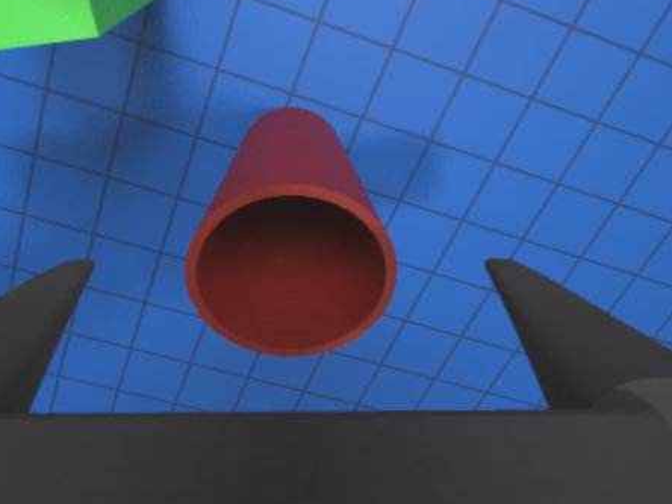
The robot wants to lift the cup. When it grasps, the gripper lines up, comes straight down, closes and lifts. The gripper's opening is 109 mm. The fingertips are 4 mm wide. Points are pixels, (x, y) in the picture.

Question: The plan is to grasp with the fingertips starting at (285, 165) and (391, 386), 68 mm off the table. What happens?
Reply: A finger hits the cup on the way in.
